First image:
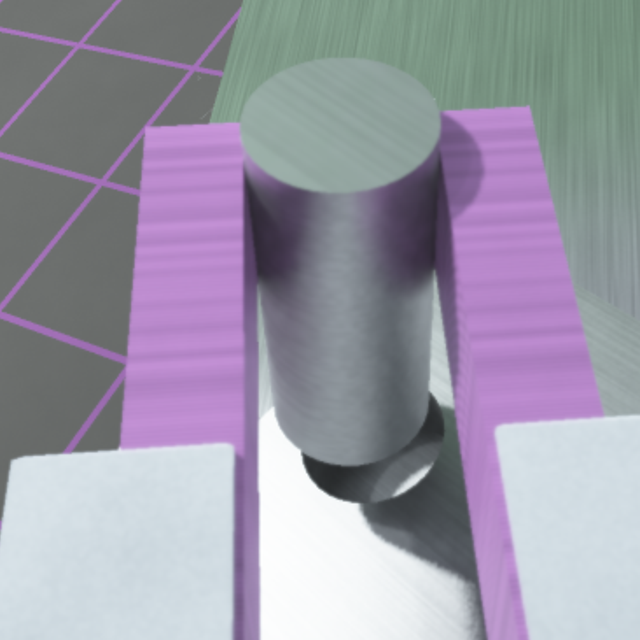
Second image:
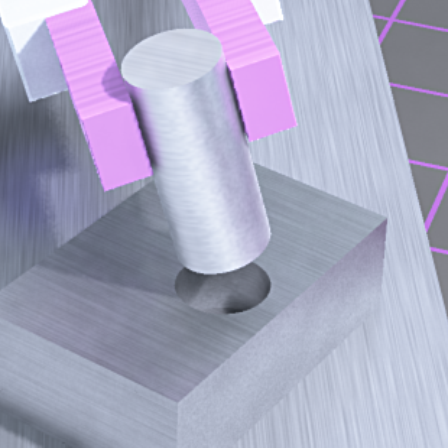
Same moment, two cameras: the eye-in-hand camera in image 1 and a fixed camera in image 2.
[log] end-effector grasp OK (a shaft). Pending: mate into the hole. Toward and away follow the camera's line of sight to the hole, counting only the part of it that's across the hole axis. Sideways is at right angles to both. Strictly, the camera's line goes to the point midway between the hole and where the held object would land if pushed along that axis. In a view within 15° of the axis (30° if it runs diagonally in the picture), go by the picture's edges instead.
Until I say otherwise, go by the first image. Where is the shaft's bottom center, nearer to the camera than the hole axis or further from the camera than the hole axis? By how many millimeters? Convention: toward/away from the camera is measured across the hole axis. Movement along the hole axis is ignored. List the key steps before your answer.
The first image: bottom at (350, 398), hole at (371, 435)
The second image: bottom at (223, 241), hole at (222, 284)
Let g be the gap along the axis, d the offset away from the first image's camera, and s the offset to the right in the first image
s ≈ -0.3 mm
In the first image it looks 7.1 mm out along the axis: 0.57 g + 0.82 d = 7.1
In the second image it looks 11.7 mm out along the axis: 0.8 g - 0.5 d - 0.33 s = 11.7
Solving: g = 13.9 mm, d = -1.0 mm
So: 1.0 mm nearer
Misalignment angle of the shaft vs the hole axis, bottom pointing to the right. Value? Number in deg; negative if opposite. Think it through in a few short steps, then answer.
Bottom at (350, 398)
50 mm back along its center line: (342, 186)
If it were straight, that would be at (253, 202)
The difference has a component of 86.6 px to the right
At about 7.26 px/mm, that's 86.6 / 7.26 = 11.9 mm
Its upper end leans asin(11.9 / 50) = 14° that way, so its bottom points to the left
So: -14
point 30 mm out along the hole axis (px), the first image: (323, 338)
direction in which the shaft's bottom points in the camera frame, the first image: [0.01, 0.68, 0.74]
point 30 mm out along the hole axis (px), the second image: (226, 194)
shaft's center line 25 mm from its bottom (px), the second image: (203, 170)
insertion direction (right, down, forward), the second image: [-0.09, 0.87, 0.48]
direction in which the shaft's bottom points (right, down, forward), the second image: [0.14, 0.82, 0.56]
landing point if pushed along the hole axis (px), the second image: (221, 282)
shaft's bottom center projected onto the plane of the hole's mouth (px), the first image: (372, 440)
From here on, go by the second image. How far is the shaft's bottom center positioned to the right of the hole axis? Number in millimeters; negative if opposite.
-0.3
